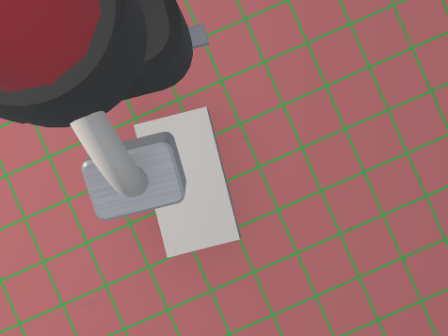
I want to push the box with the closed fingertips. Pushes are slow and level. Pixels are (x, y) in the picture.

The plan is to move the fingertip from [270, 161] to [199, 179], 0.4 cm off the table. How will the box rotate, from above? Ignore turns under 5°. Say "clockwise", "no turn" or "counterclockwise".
no turn
